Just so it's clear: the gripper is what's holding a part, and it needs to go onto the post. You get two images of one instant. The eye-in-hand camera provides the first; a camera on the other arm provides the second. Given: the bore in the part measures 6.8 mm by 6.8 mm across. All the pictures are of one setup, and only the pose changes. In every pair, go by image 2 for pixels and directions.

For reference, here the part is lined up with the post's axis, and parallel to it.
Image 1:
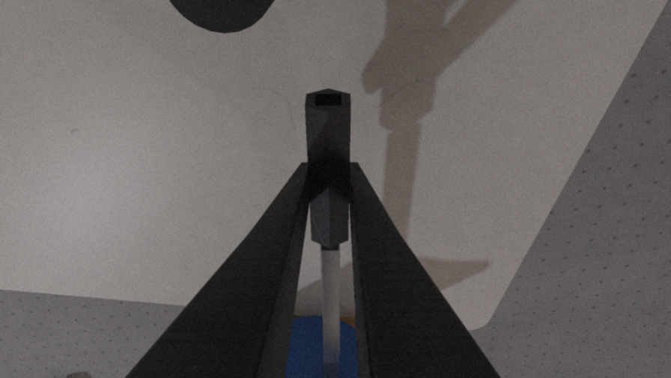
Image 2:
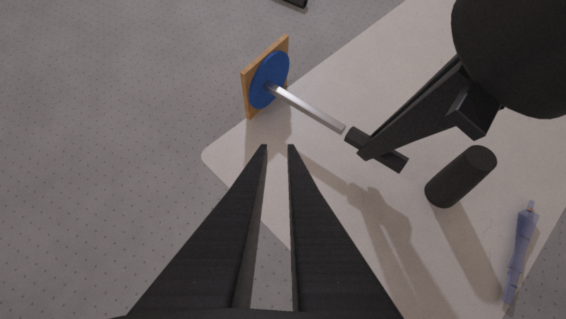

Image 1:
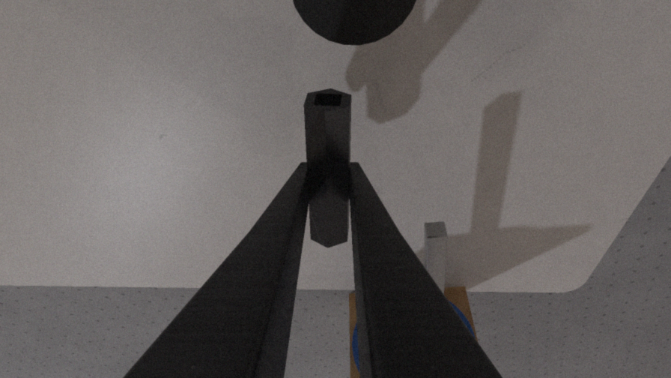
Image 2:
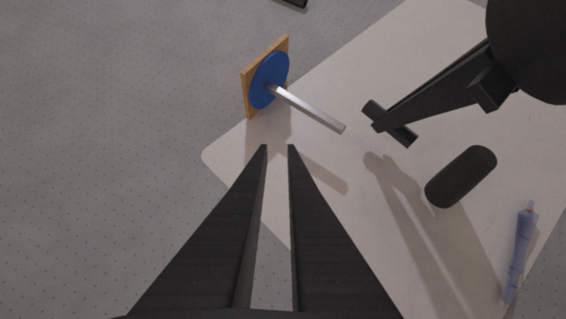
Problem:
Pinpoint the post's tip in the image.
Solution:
(343, 130)
